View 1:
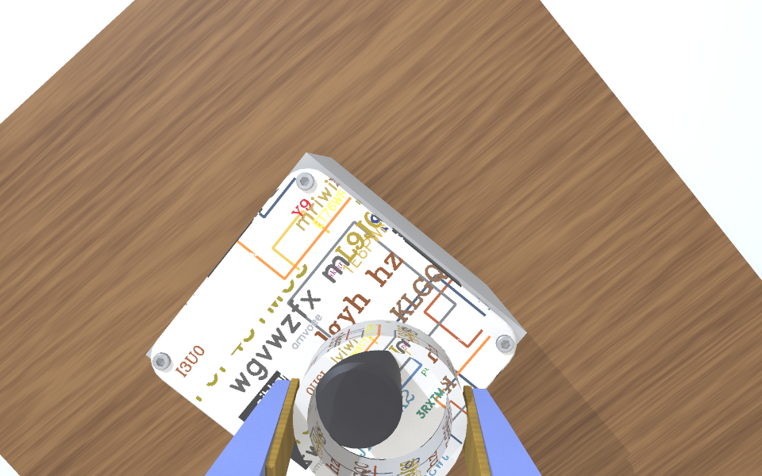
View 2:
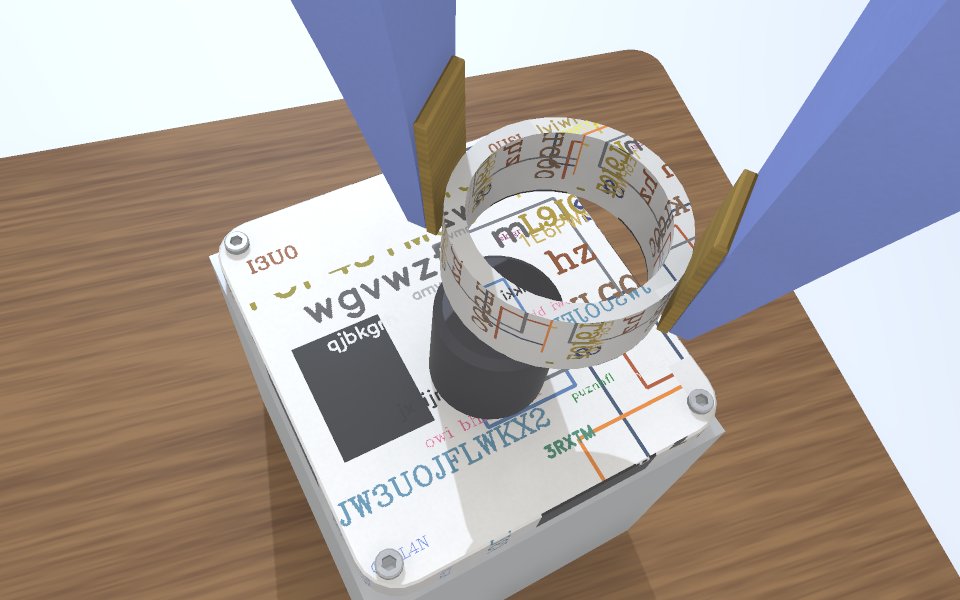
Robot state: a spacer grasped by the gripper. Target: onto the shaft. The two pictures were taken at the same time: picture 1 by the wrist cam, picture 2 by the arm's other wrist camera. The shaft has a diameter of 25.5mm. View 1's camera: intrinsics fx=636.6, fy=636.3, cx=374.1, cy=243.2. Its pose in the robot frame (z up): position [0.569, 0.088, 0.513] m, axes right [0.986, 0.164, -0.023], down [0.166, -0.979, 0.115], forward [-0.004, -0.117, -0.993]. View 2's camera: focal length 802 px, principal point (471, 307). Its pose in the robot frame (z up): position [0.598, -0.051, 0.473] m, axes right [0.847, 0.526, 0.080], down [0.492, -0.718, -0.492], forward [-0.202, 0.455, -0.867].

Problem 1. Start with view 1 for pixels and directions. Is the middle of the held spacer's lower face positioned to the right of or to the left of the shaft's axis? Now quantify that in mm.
right, 6.1 mm

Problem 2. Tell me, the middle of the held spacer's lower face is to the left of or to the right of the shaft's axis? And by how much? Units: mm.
right, 6.1 mm

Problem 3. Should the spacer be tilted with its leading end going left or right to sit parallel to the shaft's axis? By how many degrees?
0°

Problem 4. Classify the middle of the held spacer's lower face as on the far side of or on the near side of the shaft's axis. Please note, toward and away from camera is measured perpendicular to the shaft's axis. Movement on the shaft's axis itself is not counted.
near side

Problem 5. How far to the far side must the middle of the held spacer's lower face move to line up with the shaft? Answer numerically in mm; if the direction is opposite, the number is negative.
7.3
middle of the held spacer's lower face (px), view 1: (380, 396)
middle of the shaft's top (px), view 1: (357, 408)
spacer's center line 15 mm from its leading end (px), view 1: (379, 418)
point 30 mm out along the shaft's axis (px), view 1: (350, 455)
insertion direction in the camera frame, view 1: [0.02, -0.12, 0.99]
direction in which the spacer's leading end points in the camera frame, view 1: [0.03, -0.11, 0.99]
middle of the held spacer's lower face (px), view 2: (553, 266)
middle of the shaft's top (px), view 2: (500, 306)
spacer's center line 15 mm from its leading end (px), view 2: (568, 218)
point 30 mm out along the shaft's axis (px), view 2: (521, 212)
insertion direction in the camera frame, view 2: [-0.08, 0.49, 0.87]
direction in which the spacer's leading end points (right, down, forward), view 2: [-0.07, 0.50, 0.86]
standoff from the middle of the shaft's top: 9.1 mm
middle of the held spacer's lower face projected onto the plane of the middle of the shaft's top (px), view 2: (545, 292)
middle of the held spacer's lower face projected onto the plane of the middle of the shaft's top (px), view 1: (381, 385)

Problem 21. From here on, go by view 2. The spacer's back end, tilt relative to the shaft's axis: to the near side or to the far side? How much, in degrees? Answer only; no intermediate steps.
0°
